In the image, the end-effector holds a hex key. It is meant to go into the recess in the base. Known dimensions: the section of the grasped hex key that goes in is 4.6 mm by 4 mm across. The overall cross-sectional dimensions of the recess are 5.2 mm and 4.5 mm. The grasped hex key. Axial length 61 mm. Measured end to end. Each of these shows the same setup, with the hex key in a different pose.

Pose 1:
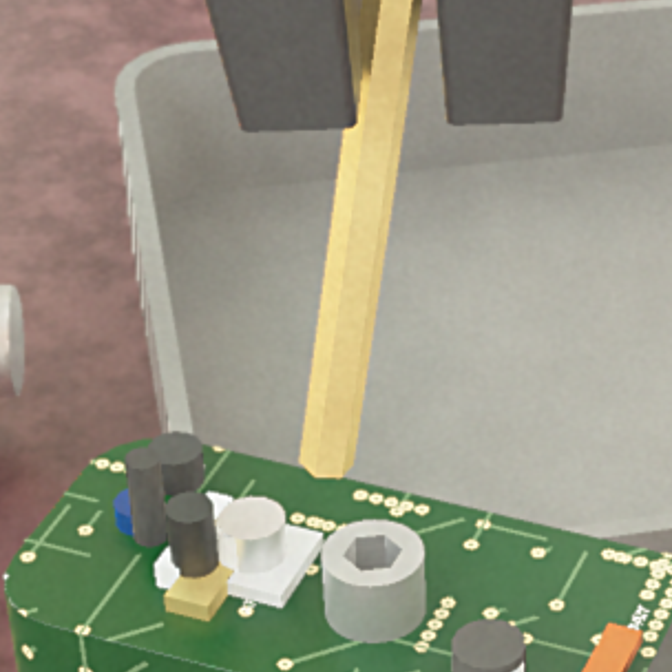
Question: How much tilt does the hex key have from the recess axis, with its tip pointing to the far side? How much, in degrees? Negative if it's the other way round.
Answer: -3
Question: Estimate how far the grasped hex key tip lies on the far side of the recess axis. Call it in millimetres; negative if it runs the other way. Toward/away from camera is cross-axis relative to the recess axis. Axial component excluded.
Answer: +1.9
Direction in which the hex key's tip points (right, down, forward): [-0.19, 0.82, 0.54]

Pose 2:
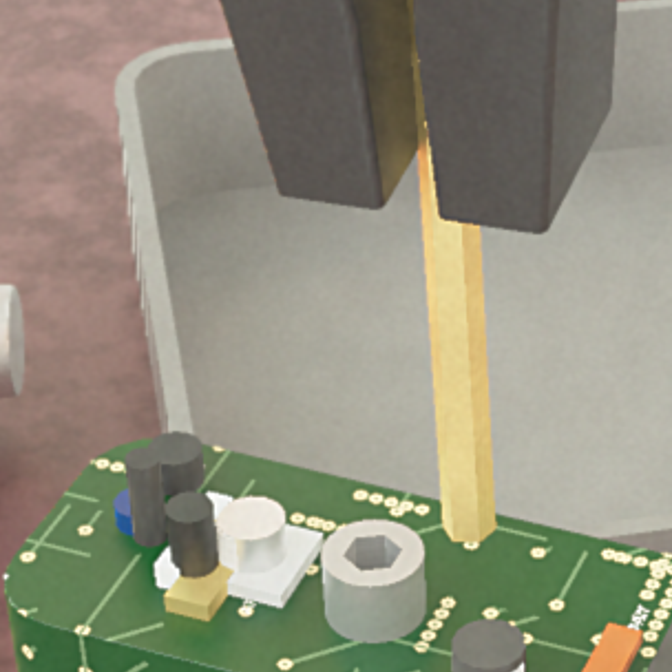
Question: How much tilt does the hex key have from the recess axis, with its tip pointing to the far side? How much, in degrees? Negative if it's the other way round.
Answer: -2
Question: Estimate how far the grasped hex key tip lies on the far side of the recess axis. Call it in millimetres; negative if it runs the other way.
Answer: +0.2
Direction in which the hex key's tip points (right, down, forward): [-0.01, 0.80, 0.60]

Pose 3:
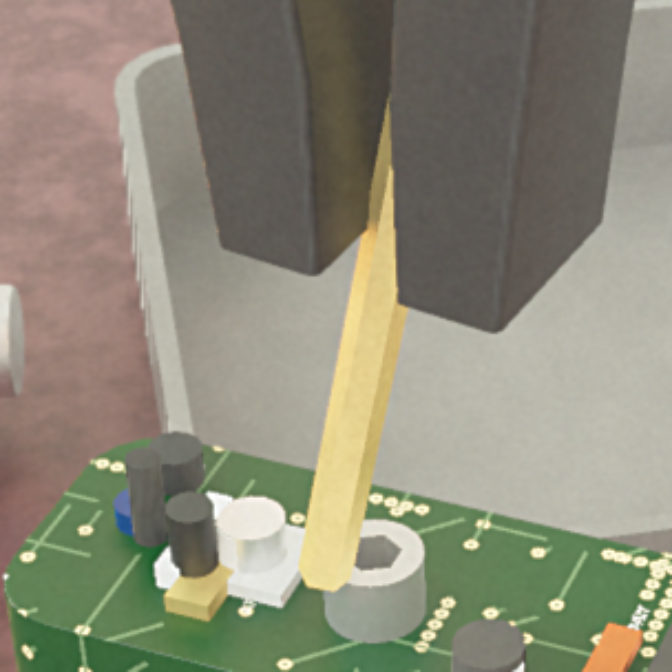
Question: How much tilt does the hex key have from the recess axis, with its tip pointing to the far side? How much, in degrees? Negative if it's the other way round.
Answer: +5
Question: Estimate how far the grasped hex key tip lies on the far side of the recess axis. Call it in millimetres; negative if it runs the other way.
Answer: -3.1
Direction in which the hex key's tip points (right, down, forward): [-0.23, 0.73, 0.64]
